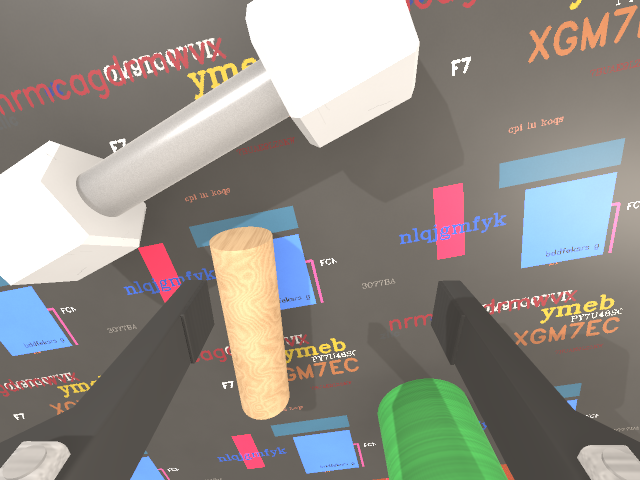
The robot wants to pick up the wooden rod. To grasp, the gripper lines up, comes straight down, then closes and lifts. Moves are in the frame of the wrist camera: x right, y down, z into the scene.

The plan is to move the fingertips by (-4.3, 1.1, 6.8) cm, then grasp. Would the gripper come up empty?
Yes
